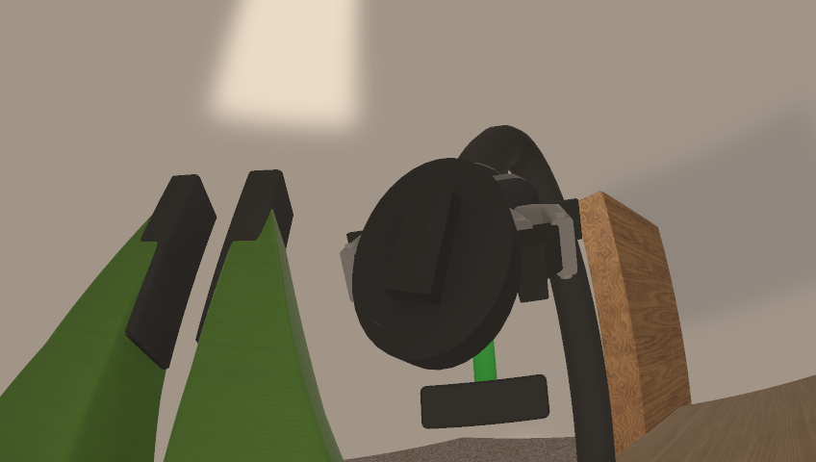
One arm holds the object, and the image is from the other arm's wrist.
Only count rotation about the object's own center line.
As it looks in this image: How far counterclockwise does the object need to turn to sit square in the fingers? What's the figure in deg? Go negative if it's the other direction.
16
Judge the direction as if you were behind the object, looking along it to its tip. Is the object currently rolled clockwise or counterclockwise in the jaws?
counterclockwise
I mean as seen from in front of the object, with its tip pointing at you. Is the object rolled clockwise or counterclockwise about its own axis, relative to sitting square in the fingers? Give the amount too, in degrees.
clockwise, 16°
